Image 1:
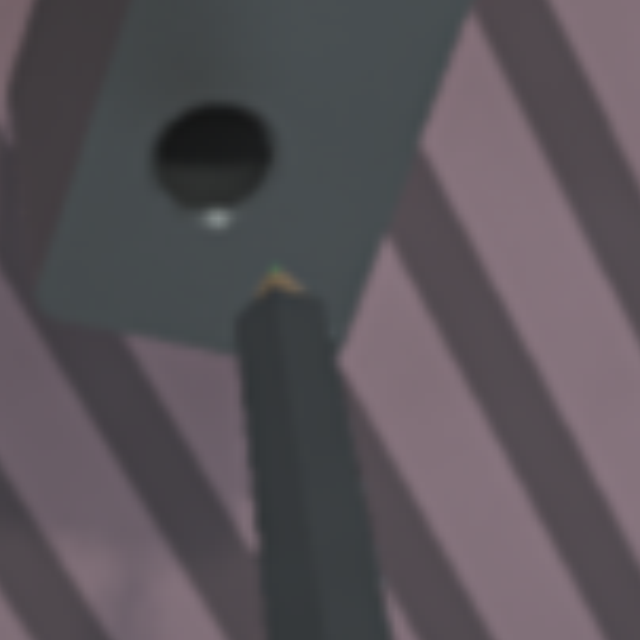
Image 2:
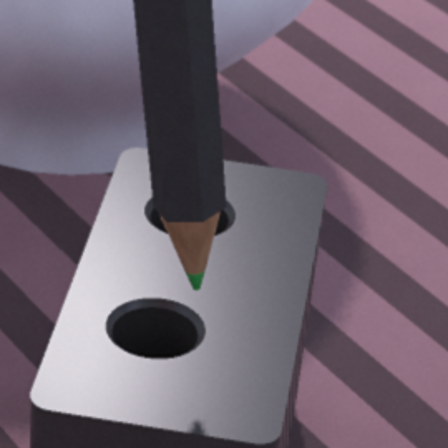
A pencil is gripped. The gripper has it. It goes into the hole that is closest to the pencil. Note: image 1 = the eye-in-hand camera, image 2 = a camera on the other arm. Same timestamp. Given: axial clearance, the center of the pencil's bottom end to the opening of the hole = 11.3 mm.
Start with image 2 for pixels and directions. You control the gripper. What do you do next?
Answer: Tilt the pencil's rear end 9° right and 5° closer to the camera, pivoting on its leading end. Shift the pencil 0.005 m left and 0.005 m farther from the camera. Then push it straight in.
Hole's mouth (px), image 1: (214, 163)
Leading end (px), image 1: (275, 273)
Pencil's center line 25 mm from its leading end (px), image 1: (294, 398)
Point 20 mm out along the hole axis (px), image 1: (250, 266)
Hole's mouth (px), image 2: (155, 327)
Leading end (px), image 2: (196, 288)
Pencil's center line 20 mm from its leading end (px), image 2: (185, 156)
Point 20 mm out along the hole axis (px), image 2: (164, 210)
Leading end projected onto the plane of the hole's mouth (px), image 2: (190, 354)
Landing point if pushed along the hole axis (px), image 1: (253, 215)
